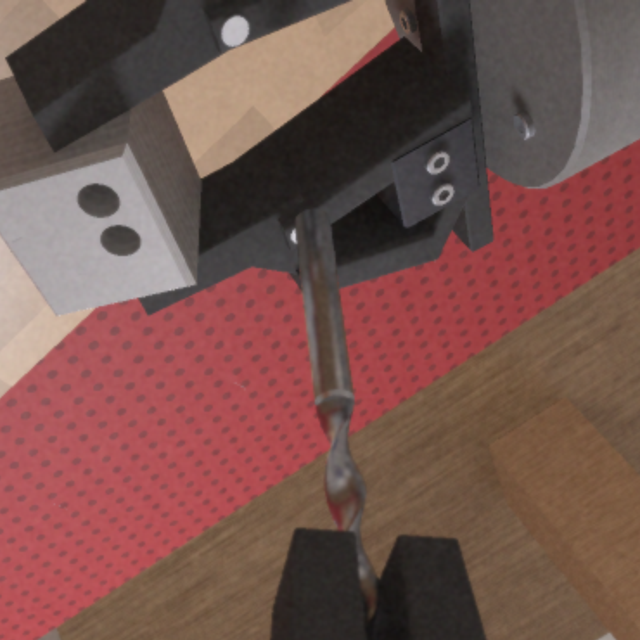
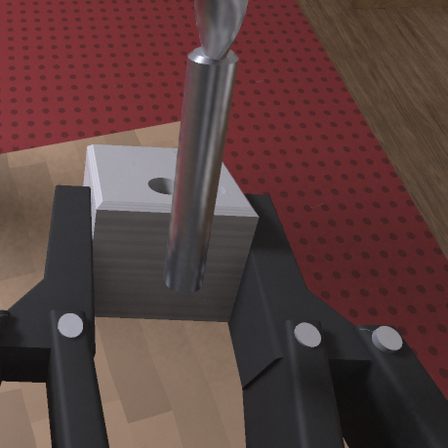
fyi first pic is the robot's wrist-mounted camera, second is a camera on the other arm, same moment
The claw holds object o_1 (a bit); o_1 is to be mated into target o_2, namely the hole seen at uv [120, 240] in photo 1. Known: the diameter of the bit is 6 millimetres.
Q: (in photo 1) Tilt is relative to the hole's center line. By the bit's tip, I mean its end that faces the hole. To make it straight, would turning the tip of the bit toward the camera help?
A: No
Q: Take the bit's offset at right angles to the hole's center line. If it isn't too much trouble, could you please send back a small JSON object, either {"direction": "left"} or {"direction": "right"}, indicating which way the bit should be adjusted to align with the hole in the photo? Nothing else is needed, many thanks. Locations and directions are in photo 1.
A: {"direction": "left"}
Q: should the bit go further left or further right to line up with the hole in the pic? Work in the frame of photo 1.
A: further left
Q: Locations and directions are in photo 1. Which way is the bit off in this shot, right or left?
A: It's off to the right.
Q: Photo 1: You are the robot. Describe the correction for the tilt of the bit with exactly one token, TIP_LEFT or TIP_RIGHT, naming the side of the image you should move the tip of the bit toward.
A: TIP_RIGHT
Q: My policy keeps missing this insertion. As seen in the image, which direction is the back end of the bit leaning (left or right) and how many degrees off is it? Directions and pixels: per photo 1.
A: Right, 4 degrees
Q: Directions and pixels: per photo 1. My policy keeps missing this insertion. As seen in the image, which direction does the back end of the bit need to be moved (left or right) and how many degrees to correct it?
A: Left, 4 degrees
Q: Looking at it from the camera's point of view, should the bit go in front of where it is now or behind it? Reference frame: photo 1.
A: behind
